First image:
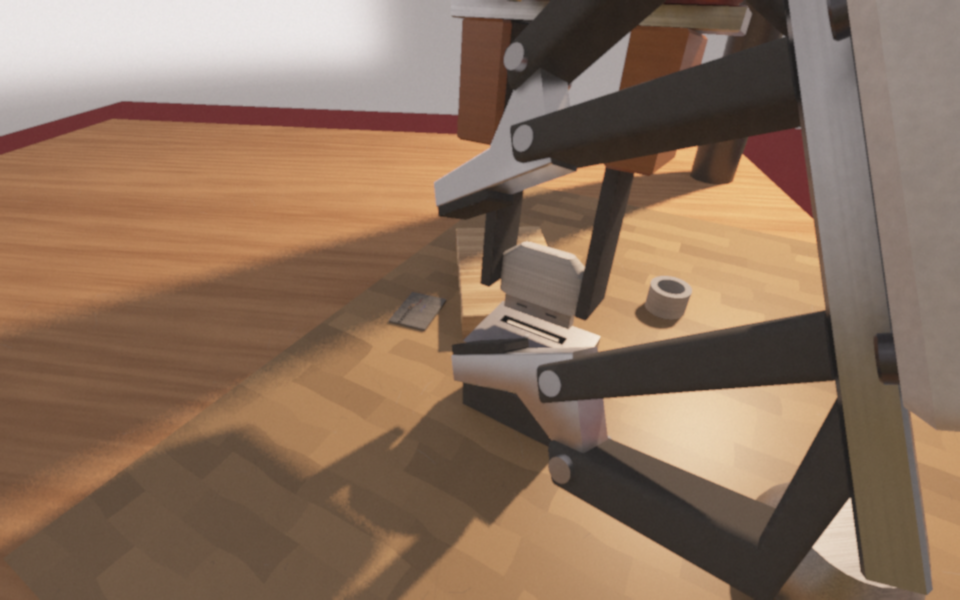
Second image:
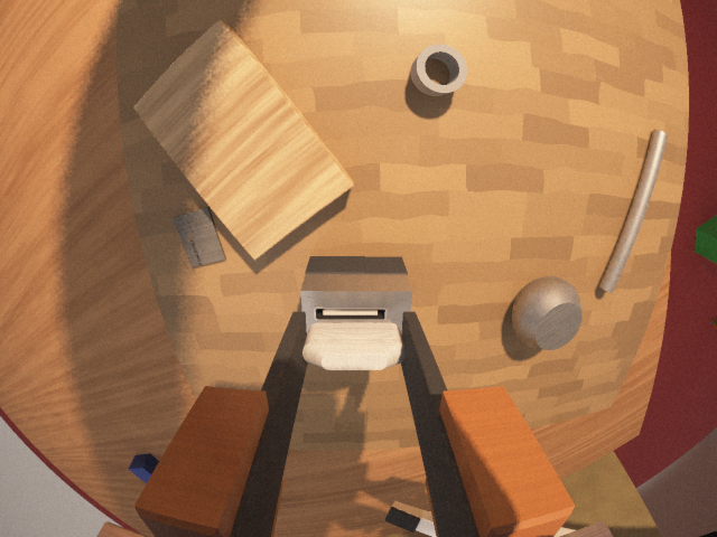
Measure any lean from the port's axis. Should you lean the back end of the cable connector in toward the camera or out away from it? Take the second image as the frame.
away

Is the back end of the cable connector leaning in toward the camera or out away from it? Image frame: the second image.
toward

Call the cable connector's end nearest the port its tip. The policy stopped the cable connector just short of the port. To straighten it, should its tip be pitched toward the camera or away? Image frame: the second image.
Its tip should be pitched toward the camera.

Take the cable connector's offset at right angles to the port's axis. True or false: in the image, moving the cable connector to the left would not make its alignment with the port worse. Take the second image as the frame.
True
